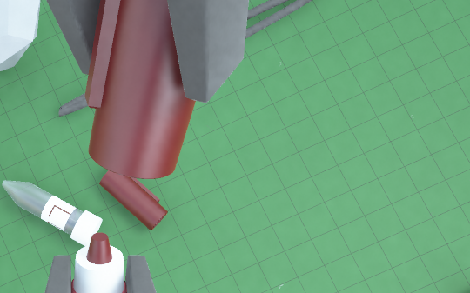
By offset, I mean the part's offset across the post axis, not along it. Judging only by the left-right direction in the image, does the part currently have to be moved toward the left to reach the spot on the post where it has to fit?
Yes
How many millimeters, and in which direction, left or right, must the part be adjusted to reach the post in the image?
6.7 mm, left
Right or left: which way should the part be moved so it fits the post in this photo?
left
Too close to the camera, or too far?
Too close.
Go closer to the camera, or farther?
Farther.
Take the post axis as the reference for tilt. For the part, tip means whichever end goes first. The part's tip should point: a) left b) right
b
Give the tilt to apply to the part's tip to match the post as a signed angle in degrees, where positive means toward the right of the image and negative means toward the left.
+9°
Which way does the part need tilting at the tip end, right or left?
Right
